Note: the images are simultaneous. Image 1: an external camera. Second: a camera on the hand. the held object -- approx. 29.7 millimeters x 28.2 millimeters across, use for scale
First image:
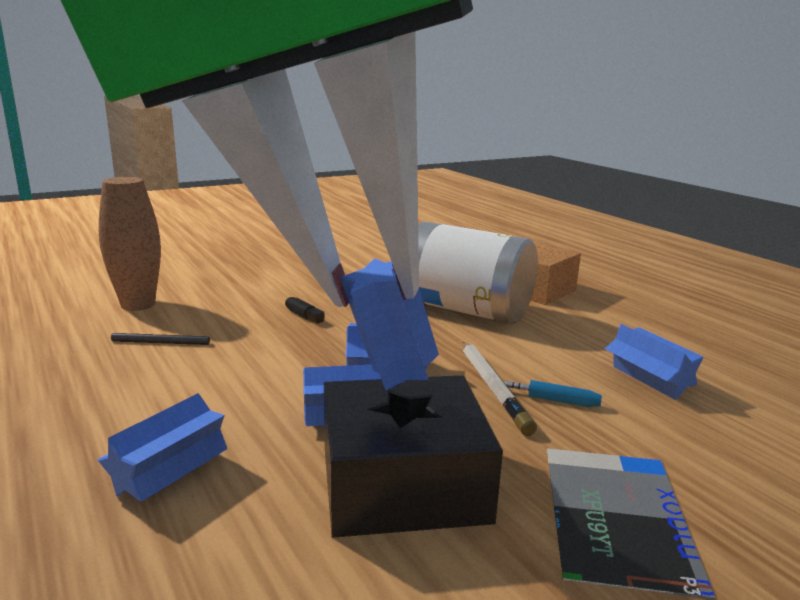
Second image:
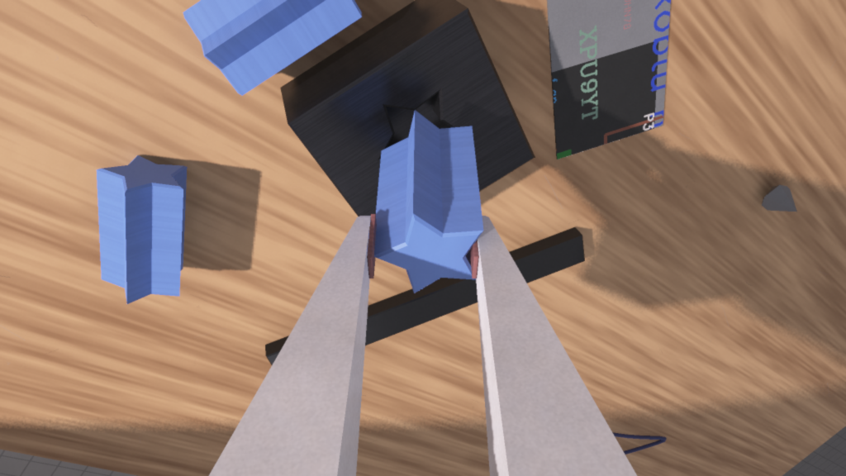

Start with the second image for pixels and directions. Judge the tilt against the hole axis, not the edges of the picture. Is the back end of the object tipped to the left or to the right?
left
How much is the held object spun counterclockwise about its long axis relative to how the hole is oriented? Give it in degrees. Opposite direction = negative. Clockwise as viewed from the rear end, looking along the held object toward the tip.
-27
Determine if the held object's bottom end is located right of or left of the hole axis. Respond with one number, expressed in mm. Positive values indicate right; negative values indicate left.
-1
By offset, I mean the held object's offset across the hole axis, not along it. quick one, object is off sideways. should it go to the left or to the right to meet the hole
to the right
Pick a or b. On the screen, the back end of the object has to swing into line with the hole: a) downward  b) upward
b
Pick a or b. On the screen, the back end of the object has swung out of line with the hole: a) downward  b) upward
a
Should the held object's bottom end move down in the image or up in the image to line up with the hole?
Down
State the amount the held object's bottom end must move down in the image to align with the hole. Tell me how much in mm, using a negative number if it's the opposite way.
2
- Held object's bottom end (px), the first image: (406, 370)
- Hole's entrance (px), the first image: (406, 407)
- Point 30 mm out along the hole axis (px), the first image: (408, 344)
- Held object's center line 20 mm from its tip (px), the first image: (393, 331)
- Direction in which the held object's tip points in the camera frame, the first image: [0.28, 0.86, 0.42]
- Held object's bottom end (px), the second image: (430, 149)
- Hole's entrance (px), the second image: (419, 134)
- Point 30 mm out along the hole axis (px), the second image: (445, 173)
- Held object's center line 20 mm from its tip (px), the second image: (431, 189)
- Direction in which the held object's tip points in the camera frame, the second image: [0.00, -0.70, 0.72]
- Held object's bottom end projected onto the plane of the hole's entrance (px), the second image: (416, 129)
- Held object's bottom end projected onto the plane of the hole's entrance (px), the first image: (405, 404)
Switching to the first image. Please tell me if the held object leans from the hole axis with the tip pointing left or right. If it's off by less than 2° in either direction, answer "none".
Right
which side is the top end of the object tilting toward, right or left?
left
